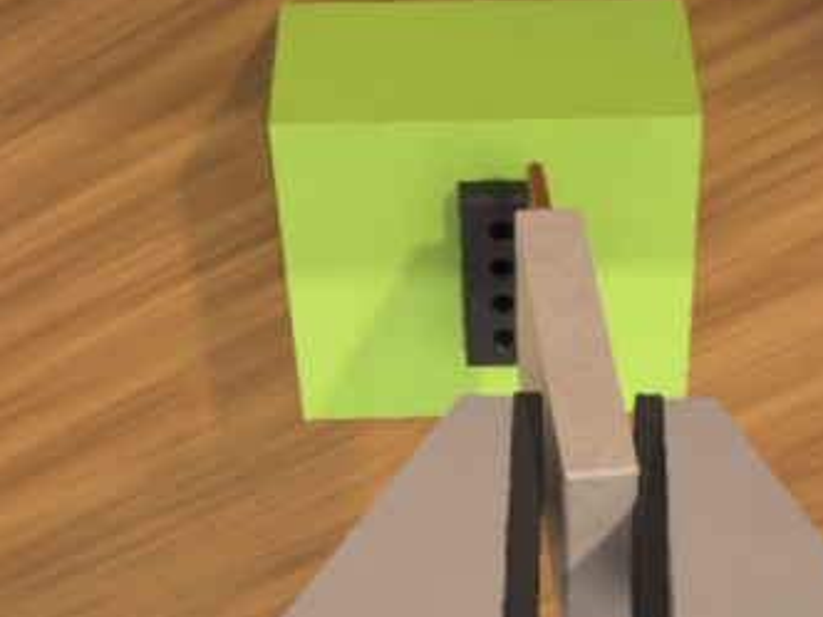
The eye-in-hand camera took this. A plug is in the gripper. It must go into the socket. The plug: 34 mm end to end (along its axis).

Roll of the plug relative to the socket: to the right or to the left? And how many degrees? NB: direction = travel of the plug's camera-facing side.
0°
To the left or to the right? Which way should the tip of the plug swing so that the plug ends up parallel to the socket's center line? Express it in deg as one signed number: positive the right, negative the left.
5
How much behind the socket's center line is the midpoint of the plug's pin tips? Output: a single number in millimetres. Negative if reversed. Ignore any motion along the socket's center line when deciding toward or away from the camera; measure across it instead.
-7.0
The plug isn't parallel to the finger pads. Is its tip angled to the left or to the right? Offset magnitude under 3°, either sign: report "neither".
left
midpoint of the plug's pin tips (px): [535, 228]
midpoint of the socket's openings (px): [502, 287]
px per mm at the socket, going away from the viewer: 10.2
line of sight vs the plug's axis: 38°
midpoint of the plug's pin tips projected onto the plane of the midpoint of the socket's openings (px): [534, 212]
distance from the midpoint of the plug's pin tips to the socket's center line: 7.5 mm
